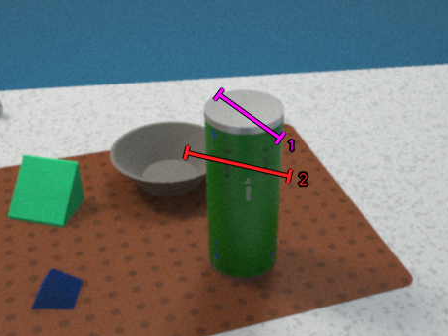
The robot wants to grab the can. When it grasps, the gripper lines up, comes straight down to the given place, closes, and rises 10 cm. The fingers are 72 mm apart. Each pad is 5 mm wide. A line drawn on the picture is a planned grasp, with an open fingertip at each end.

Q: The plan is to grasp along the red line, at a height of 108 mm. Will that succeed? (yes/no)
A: no
